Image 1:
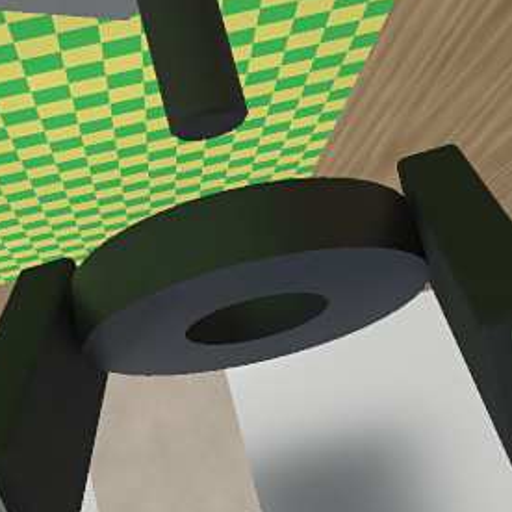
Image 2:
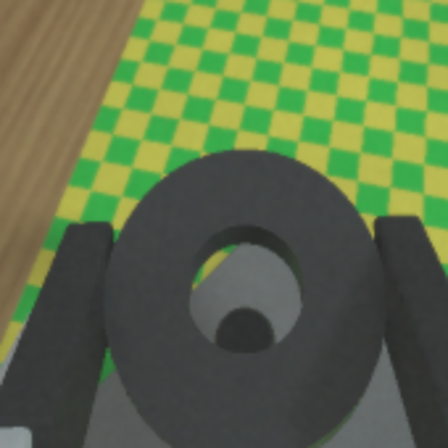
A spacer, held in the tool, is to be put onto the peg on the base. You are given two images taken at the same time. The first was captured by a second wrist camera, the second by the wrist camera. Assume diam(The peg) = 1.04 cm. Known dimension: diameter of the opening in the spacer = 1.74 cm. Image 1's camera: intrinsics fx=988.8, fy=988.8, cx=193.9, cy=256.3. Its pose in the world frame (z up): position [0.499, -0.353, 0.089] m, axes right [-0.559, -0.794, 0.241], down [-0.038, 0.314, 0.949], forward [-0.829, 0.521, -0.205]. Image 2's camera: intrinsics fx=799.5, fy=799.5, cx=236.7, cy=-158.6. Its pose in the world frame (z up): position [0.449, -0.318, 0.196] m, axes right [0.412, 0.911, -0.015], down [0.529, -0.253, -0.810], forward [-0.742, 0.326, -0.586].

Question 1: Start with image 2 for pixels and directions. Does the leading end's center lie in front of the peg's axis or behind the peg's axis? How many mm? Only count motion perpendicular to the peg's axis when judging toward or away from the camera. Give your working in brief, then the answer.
Image 2: leading end at (245,303), peg at (245,337)
Image 1: leading end at (241,256), peg at (210,127)
Let g be the gap along the axis, d the offset away from image 2's camera, and s the offset to the right in image 2
s ≈ 0.2 mm
In image 2 it looks 4.5 mm out along the axis: 0.38 g + 0.92 d = 4.5
In image 1 it looks 16.0 mm out along the axis: 0.95 g + 0.32 d + 0.03 s = 16.0
Solving: g = 17.6 mm, d = -2.4 mm
Answer: In front, 2.4 mm

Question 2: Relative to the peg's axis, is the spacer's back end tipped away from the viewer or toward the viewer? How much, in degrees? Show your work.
Leading end at (245,303)
10 mm back along its center line: (244,282)
If it were straight, that would be at (244,271)
The difference has a component of 10.4 px toward the viewer
At about 6.95 px/mm, that's 10.4 / 6.95 = 1.5 mm
Its back end leans asin(1.5 / 10) = 9° that way, so its leading end points away from the viewer
Answer: Toward, 9°

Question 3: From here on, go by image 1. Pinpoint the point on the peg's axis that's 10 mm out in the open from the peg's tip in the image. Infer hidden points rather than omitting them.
(230,200)

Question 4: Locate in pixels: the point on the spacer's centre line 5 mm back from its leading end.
(250,294)

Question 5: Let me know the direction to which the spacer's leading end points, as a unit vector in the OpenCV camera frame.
[-0.21, -0.91, 0.35]

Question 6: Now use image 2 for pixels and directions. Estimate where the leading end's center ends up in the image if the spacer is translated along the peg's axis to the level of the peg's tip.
(246,352)

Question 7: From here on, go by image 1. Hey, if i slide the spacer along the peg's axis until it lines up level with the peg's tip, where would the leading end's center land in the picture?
(205,122)

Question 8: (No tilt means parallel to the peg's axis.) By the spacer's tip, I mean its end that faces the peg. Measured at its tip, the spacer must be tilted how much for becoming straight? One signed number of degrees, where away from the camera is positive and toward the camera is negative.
-9°

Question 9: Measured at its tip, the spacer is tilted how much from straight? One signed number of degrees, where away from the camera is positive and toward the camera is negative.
+9°
